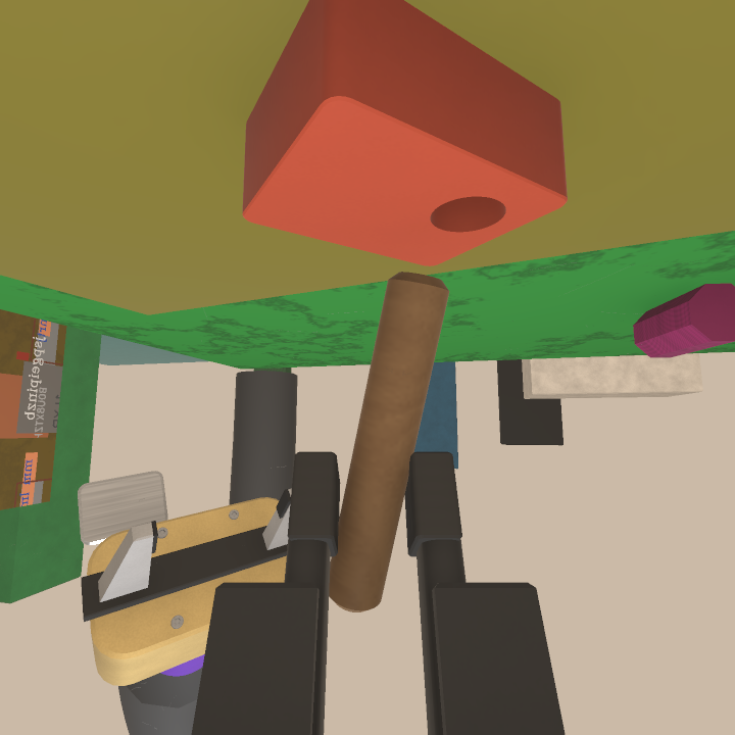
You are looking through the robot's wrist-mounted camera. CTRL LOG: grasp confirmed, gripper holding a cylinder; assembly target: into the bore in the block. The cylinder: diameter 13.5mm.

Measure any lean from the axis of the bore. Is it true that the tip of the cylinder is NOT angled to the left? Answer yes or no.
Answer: yes
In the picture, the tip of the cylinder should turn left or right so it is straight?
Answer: left
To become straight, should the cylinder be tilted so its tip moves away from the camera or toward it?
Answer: It should be tilted so its tip moves away from the camera.
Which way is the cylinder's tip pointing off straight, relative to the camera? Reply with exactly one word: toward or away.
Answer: toward
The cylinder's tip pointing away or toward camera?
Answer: toward
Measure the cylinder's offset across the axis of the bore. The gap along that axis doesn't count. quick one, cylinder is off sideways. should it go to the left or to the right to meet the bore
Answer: to the right
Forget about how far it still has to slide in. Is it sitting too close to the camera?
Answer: No
